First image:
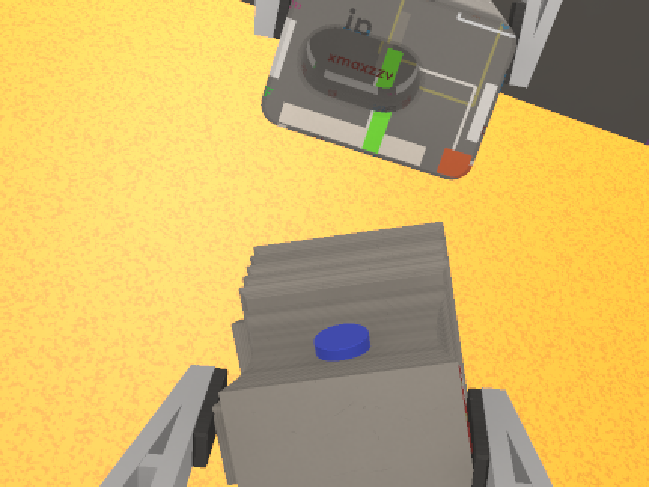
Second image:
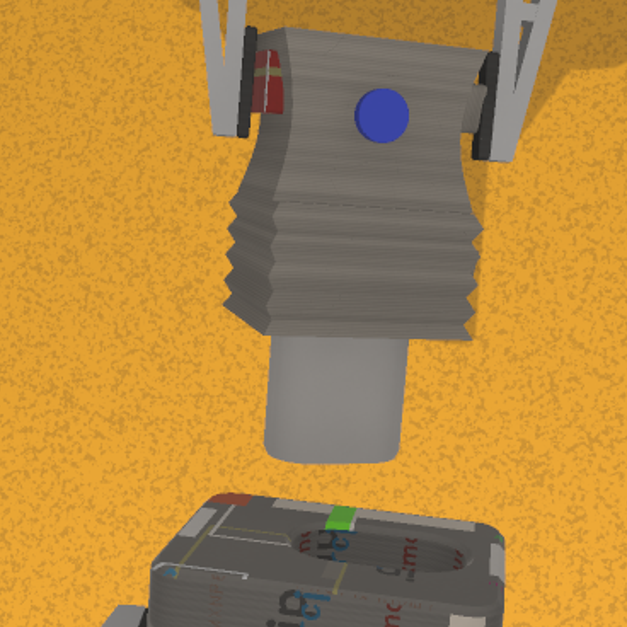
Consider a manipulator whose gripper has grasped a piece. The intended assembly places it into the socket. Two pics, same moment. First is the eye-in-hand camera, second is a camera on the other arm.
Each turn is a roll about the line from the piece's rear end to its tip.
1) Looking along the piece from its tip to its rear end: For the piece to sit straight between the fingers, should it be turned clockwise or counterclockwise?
counterclockwise
